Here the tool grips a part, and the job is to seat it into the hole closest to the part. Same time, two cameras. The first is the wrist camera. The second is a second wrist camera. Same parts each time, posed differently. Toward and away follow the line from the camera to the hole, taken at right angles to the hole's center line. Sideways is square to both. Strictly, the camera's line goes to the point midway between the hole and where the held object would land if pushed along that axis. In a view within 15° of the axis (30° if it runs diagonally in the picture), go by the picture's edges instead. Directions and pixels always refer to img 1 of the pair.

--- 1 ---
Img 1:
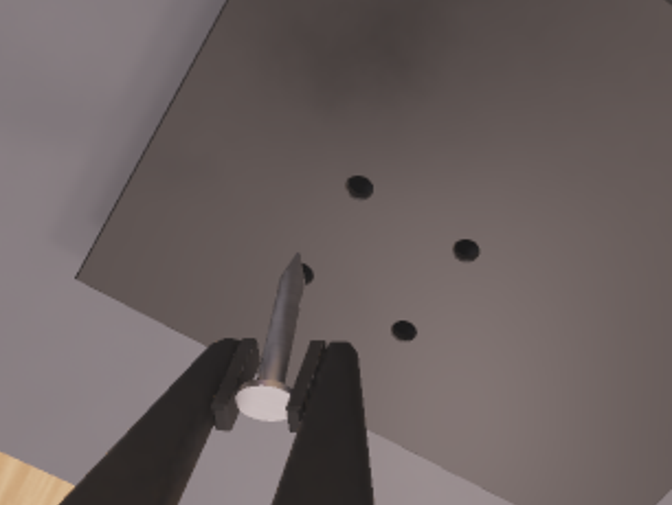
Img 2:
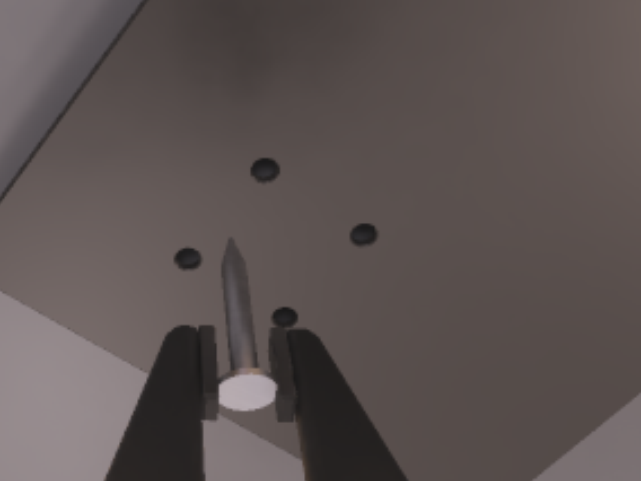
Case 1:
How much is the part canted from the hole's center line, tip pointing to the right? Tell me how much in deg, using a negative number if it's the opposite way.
-8
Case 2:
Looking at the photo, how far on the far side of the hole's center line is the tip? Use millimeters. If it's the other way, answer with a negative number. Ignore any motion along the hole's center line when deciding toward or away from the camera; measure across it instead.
4.5
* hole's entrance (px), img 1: (359, 187)

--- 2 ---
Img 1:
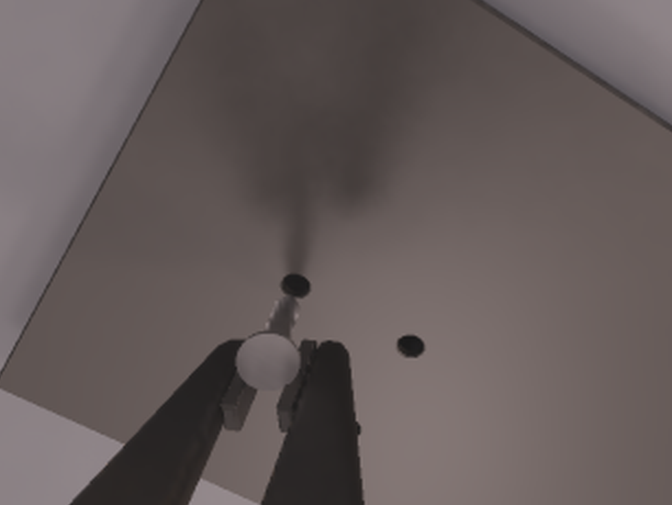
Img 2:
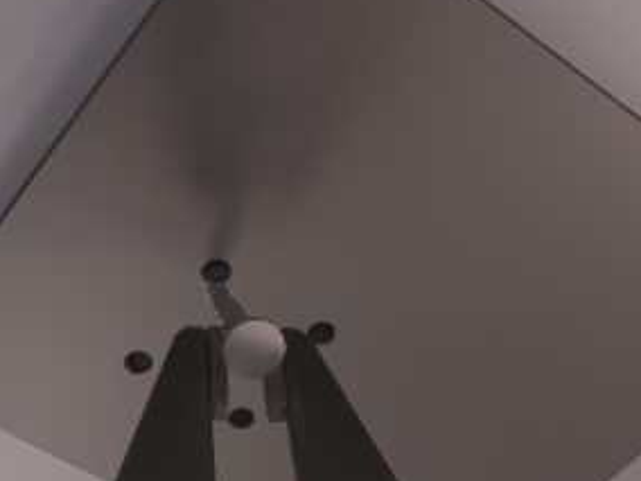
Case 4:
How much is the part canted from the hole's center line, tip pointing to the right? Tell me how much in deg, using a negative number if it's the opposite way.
0
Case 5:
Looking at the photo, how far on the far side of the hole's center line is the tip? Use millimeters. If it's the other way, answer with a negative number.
1.6
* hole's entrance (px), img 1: (295, 286)

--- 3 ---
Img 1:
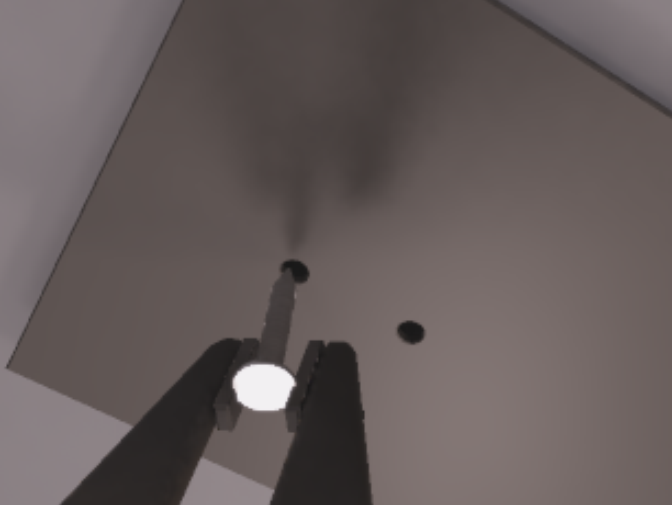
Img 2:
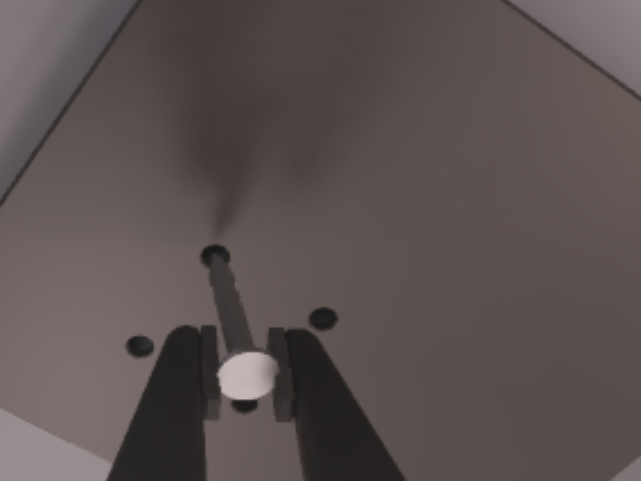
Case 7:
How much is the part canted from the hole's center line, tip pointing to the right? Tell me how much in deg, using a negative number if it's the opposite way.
-7
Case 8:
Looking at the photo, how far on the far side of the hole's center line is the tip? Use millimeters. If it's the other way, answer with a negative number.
-1.5
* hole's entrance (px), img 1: (294, 272)

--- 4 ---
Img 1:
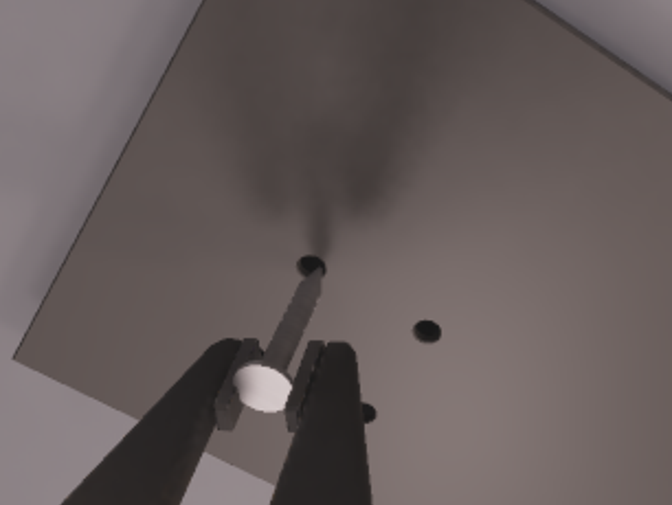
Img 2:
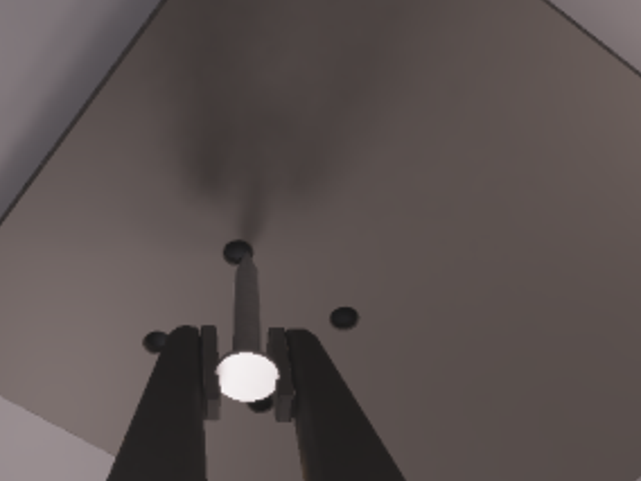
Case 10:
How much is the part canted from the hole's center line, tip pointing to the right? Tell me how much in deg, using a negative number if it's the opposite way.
2
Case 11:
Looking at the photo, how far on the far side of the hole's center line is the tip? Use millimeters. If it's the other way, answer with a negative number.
-0.6
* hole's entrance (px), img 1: (311, 268)

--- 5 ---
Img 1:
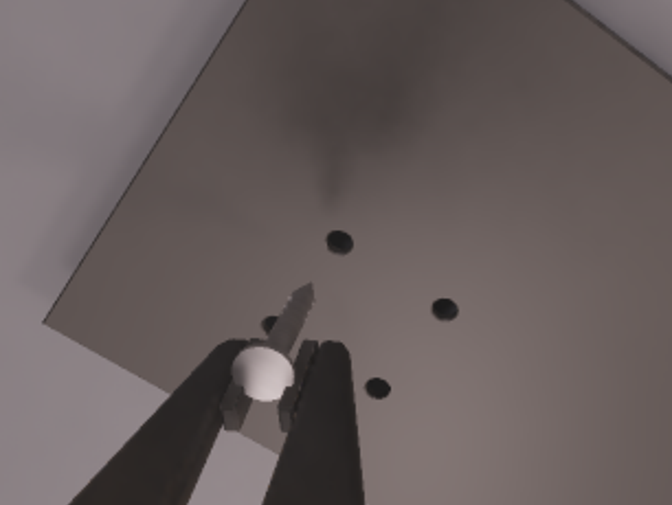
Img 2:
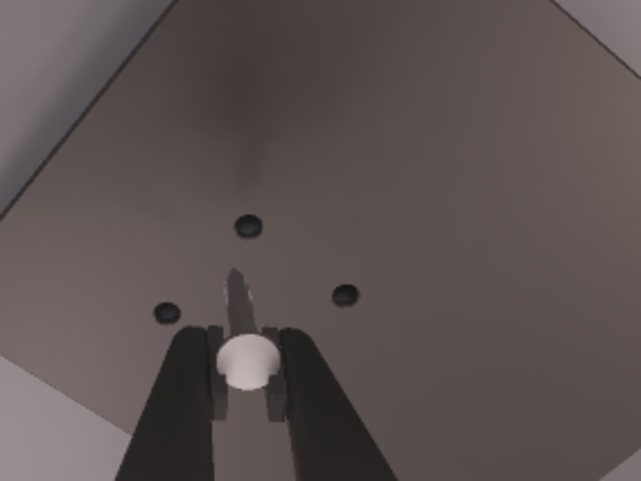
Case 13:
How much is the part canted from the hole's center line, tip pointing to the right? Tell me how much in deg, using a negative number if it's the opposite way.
2
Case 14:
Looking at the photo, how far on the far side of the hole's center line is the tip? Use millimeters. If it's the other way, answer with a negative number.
3.1
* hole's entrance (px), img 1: (339, 242)
